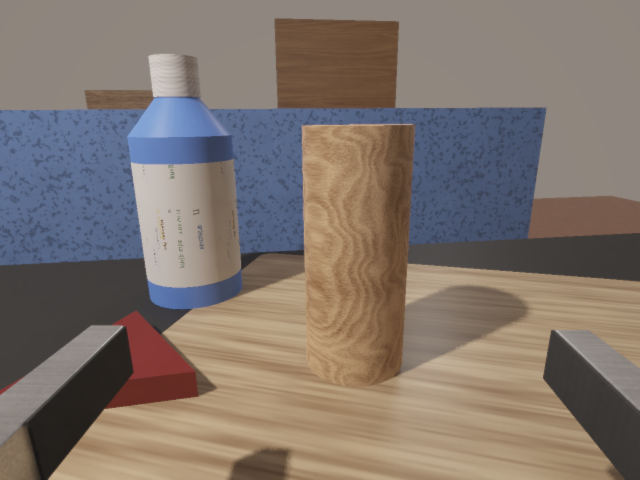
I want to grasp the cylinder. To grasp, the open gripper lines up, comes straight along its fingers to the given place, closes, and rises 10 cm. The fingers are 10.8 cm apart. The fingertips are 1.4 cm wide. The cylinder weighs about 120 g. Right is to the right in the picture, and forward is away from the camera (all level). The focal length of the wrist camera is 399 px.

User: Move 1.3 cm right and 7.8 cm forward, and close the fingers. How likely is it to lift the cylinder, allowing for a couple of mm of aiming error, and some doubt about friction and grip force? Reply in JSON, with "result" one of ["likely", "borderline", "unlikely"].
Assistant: {"result": "borderline"}

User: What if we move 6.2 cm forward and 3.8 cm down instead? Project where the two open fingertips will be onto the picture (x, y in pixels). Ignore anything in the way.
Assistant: [206, 348] and [454, 351]

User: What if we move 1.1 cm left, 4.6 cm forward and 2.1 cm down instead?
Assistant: [163, 333] and [443, 335]
